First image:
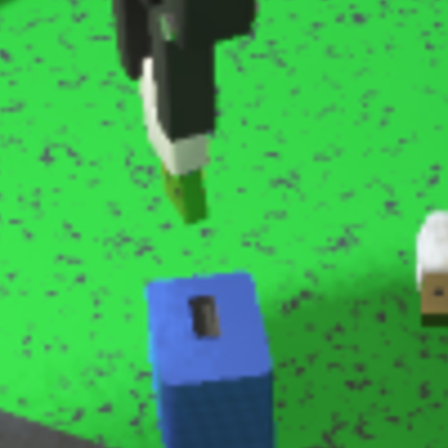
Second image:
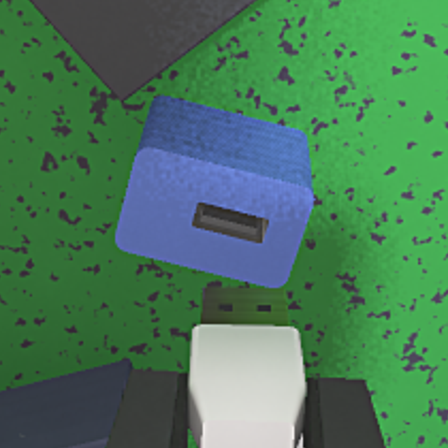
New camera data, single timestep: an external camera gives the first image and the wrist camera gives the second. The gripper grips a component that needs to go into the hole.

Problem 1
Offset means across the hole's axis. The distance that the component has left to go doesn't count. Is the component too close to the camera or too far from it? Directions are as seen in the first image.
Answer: Too far
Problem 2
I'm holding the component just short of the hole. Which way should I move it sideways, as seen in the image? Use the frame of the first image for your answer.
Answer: Right.
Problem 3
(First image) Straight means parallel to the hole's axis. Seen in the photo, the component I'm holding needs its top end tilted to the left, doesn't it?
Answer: No
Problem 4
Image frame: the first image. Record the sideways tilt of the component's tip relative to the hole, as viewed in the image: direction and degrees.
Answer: Right, 4°
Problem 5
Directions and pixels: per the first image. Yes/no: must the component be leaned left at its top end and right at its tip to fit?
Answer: no
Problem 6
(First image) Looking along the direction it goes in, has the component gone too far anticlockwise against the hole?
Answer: Yes
